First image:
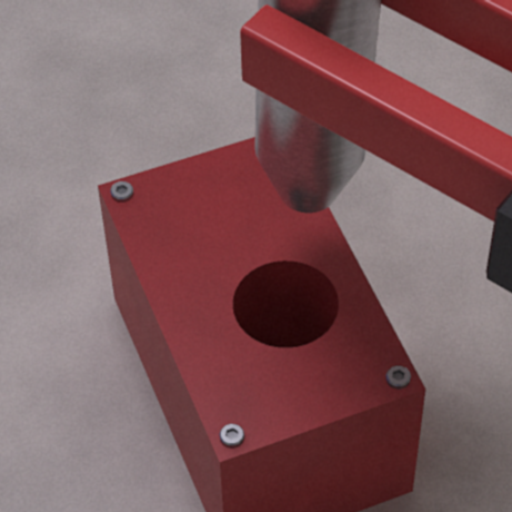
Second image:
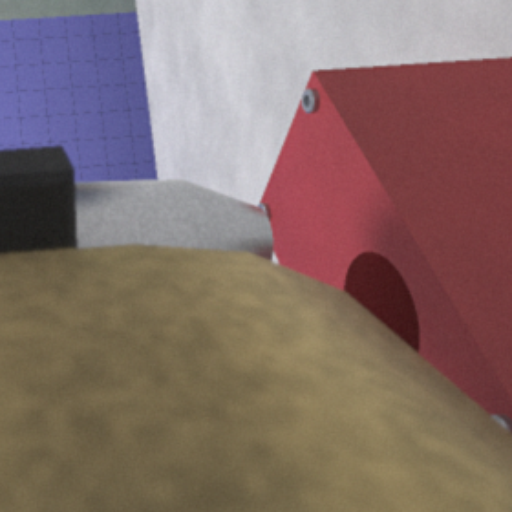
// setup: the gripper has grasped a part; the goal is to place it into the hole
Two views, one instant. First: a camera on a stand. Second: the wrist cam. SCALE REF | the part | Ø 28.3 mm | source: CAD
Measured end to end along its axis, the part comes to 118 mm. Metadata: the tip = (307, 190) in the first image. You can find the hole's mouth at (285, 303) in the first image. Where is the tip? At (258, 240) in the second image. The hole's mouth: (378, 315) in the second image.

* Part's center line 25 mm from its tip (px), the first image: (311, 124)
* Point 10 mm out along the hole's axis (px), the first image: (285, 281)
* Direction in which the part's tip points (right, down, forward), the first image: [-0.05, 0.59, 0.81]
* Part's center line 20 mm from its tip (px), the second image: (170, 243)
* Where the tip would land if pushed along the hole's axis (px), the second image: (370, 231)
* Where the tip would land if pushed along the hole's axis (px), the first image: (306, 250)
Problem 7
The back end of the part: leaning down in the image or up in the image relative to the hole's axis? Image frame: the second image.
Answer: Up
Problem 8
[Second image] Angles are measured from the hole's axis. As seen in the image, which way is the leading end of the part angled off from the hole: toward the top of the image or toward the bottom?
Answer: bottom
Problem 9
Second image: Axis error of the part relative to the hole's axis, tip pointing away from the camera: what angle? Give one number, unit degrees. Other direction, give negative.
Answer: 1
